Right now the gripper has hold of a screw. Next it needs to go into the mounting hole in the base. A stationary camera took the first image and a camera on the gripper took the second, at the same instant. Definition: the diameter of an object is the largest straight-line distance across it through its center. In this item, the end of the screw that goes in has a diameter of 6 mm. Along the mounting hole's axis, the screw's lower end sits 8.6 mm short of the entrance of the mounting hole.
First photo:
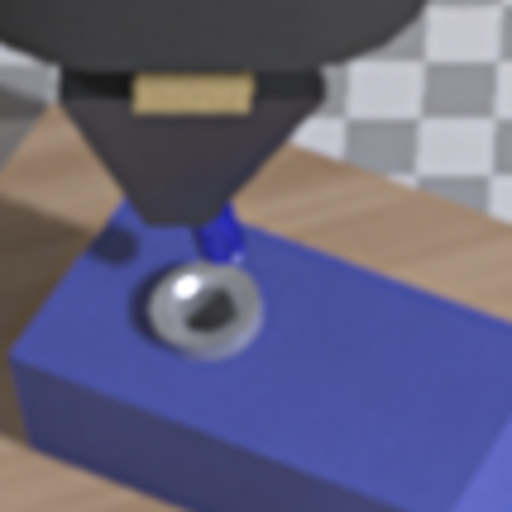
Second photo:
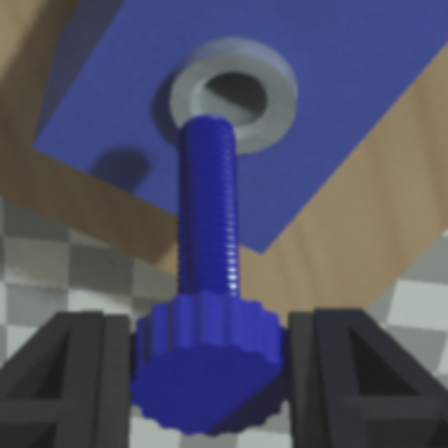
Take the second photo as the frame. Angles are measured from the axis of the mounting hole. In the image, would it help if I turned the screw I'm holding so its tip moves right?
Yes
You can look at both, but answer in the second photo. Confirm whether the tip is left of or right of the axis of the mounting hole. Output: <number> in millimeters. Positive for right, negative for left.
-2
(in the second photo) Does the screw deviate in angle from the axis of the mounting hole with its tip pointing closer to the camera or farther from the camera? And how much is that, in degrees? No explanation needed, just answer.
Closer, 4 degrees
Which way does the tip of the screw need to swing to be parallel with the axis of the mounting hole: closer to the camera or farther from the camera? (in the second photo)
Farther
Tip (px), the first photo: [222, 248]
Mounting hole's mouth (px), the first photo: [205, 304]
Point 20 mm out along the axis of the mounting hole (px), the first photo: [188, 206]
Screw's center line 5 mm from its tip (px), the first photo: [215, 226]
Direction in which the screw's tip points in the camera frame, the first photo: [0.07, 0.60, 0.79]
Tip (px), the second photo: [206, 133]
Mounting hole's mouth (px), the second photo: [232, 105]
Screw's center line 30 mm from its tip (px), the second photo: [209, 370]
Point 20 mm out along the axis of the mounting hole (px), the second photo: [220, 233]
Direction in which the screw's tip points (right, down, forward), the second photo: [0.01, -0.80, 0.60]
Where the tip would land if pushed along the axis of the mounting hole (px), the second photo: [212, 81]
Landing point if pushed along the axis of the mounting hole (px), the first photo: [229, 289]
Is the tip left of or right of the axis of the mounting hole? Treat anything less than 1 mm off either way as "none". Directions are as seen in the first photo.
Right
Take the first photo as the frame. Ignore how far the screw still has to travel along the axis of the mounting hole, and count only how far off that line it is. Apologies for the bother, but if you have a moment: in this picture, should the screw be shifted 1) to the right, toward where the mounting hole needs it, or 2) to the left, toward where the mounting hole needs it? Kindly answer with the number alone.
2
